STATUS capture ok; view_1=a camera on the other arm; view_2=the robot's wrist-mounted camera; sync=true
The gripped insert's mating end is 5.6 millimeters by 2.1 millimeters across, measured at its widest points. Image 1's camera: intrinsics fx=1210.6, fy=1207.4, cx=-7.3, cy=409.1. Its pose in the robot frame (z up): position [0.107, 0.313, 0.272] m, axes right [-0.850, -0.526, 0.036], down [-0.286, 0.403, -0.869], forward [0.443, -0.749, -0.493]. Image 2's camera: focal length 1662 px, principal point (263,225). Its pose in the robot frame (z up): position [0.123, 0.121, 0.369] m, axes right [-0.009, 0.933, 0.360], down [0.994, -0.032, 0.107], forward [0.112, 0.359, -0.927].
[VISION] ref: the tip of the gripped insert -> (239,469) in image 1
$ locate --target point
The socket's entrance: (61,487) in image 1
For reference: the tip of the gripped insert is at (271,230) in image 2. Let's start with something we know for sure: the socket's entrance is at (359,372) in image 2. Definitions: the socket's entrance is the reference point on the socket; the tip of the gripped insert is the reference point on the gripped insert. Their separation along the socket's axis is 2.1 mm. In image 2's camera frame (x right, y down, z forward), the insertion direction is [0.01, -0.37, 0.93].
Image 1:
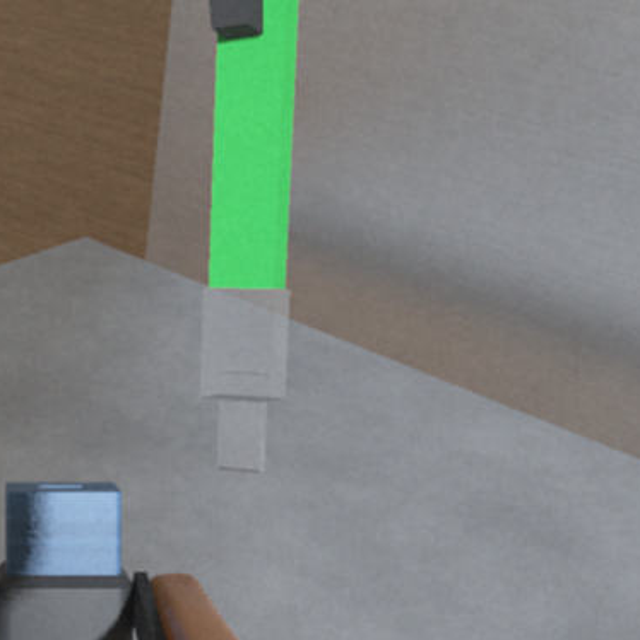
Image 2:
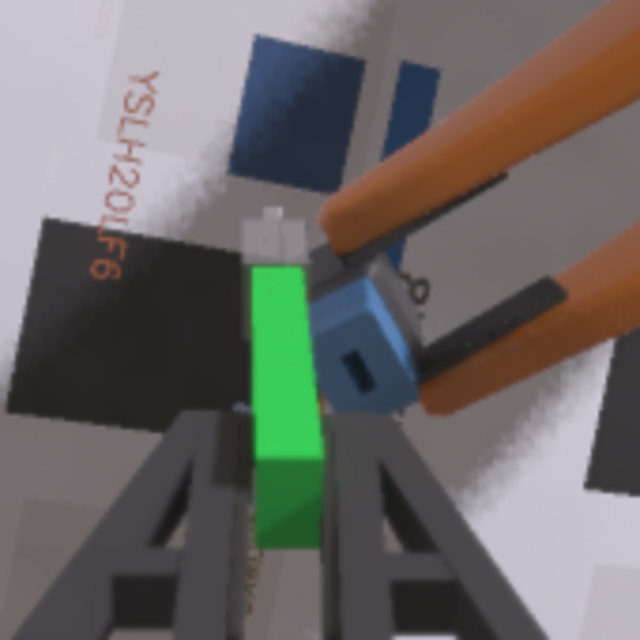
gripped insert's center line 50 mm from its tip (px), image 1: (256,50)
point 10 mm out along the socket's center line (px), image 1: (62,405)
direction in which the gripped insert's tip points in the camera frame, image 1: [-0.02, 0.99, 0.10]
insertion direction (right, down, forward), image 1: [0.00, 1.00, 0.06]
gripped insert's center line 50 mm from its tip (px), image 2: (283,424)
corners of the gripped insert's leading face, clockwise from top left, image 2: (262,206), (281,206), (280,253), (262,253)
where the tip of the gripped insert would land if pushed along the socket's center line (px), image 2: (272,223)
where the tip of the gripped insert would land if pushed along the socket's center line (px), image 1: (239,486)
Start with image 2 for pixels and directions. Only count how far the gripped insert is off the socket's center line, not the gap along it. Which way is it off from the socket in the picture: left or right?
Left
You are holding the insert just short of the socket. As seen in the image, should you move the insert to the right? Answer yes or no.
Yes
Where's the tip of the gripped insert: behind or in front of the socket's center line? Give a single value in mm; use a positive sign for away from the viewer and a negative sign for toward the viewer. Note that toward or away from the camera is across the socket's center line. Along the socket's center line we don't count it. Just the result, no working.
-19.5
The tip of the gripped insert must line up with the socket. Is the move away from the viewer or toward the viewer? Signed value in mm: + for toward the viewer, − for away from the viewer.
-19.5
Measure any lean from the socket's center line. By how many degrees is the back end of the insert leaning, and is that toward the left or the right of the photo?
2°, toward the right.
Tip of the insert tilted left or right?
Left
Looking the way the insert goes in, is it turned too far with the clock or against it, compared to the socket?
With it
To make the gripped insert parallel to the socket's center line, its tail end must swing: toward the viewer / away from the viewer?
away
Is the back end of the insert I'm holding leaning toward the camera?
Yes.
